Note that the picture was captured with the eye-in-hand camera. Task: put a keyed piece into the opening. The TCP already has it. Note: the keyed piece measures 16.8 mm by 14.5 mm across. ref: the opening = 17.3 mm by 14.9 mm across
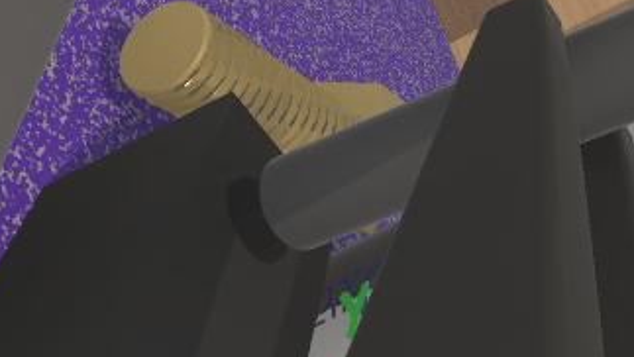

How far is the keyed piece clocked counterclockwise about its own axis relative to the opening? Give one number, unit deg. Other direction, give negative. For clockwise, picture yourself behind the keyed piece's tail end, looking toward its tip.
0
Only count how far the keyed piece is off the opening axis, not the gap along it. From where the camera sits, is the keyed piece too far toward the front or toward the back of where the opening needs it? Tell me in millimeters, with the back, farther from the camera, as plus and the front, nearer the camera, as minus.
-5.5 mm
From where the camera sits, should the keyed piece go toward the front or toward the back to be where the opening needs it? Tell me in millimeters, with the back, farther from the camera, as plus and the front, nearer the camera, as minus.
+5.5 mm
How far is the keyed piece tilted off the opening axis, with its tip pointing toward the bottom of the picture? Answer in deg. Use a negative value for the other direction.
-4
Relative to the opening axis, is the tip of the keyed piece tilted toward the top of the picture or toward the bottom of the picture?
up
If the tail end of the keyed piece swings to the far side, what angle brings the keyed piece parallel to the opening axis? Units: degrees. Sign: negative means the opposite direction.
+12
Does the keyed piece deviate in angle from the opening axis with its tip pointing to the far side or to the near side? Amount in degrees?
far side, 12 degrees
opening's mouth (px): (257, 219)
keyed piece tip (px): (294, 202)
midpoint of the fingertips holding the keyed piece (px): (561, 72)
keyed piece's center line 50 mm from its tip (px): (587, 83)
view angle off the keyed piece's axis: 53 degrees
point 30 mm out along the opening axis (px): (430, 133)
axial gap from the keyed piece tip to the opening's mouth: 9.0 mm
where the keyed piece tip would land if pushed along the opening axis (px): (241, 228)
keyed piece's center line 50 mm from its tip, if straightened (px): (595, 52)
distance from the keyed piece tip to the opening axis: 5.6 mm
